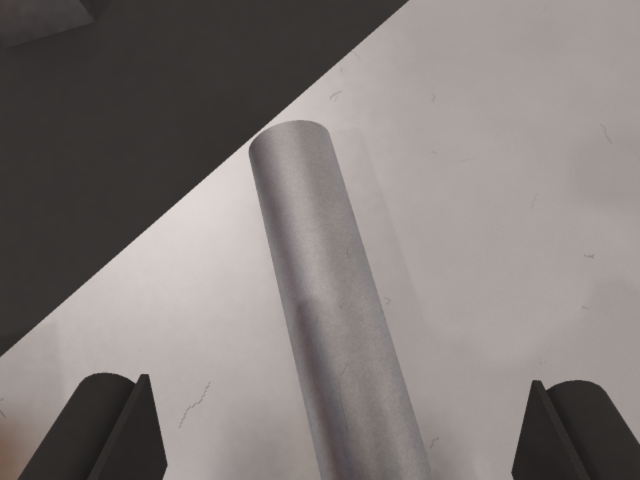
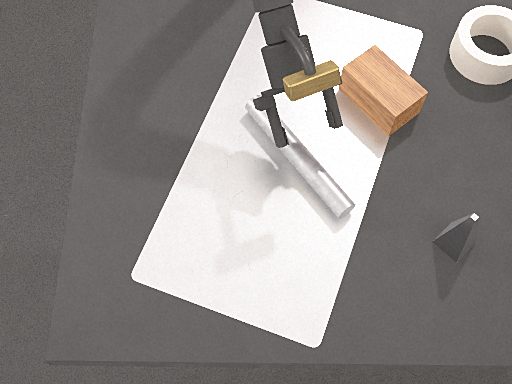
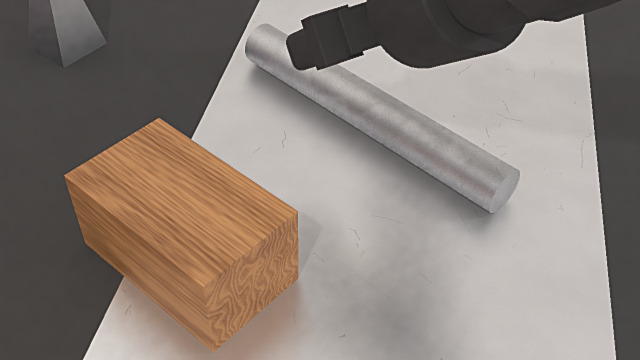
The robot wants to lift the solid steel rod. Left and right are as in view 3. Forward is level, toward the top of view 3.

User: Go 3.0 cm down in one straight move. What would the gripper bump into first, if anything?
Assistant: Nothing
